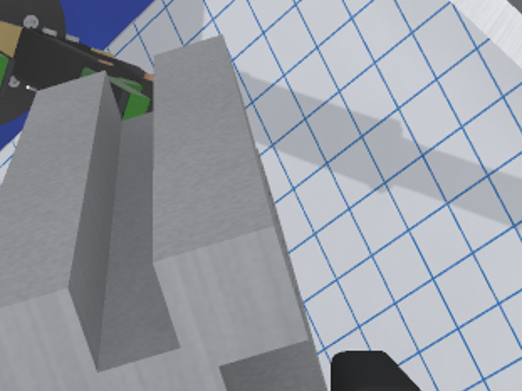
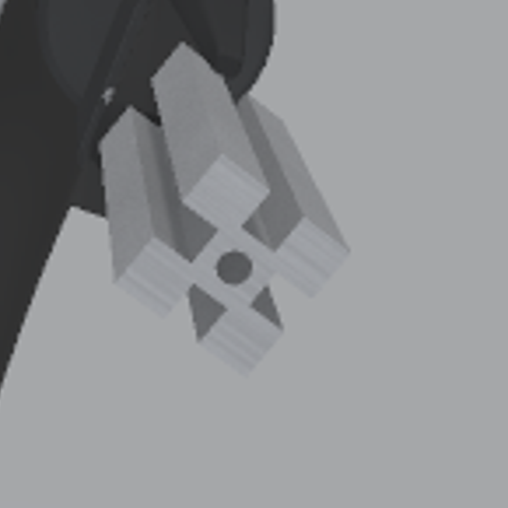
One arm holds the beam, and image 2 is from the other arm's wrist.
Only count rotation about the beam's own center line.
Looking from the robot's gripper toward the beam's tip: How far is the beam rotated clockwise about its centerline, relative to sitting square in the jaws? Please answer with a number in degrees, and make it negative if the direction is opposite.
-17

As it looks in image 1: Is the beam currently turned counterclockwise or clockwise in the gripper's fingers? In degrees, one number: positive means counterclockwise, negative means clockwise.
17

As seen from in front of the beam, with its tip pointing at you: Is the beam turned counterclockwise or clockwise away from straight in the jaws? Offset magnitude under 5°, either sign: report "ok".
clockwise

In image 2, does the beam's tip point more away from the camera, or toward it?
toward
